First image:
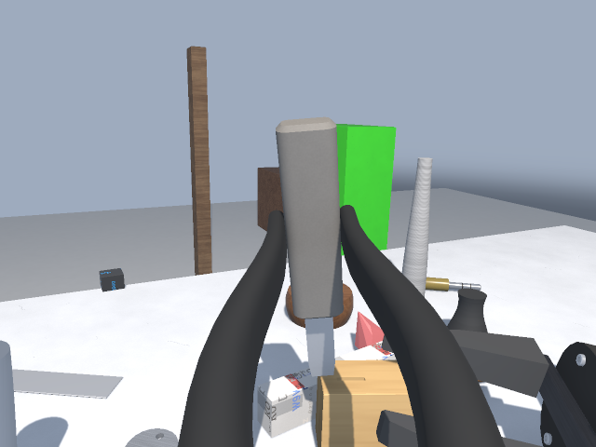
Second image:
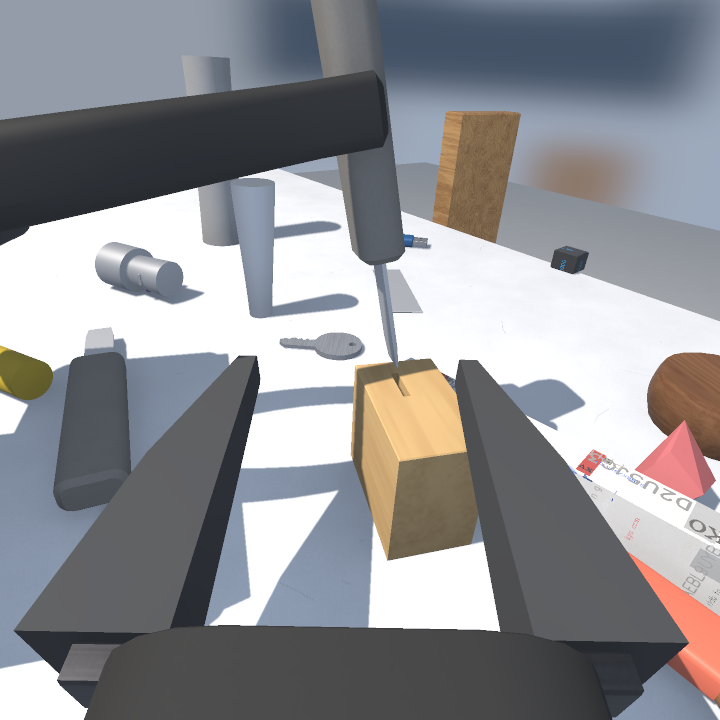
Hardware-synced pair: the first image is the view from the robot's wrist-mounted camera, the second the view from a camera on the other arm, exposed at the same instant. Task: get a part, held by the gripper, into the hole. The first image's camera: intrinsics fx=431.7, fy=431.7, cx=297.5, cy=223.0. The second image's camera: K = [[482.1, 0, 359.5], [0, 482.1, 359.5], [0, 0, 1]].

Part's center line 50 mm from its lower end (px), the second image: (372, 215)
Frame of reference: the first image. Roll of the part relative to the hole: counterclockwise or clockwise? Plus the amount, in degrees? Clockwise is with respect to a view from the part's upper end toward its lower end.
Clockwise, 2°
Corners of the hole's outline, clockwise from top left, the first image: (336, 377), (364, 377), (365, 380), (337, 380)
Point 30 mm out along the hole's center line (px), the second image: (409, 299)
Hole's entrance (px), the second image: (400, 384)
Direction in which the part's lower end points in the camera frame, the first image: [0.08, 0.90, 0.42]
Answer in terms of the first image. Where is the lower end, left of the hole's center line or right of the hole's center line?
Left
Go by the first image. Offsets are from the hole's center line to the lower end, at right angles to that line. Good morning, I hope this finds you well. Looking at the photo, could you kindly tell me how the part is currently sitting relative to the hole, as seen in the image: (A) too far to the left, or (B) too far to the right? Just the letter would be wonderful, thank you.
A
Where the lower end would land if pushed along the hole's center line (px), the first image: (322, 376)
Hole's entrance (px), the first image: (350, 378)
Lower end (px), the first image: (322, 375)
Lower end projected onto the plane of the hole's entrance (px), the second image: (393, 362)
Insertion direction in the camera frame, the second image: [-0.05, 0.86, 0.52]
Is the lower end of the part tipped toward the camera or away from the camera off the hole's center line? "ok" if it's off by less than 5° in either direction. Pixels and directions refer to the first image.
Away
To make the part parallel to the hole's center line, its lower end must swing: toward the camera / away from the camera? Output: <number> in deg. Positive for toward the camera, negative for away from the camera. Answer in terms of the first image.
11
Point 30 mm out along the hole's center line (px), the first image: (354, 321)
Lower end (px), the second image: (393, 360)
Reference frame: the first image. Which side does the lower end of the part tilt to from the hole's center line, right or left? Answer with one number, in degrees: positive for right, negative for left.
4
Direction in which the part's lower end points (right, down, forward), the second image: [0.16, 0.87, 0.46]
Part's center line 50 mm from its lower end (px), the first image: (316, 287)
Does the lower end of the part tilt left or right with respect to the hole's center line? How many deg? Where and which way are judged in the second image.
Right, 12°
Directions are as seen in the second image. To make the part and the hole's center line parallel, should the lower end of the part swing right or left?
Left
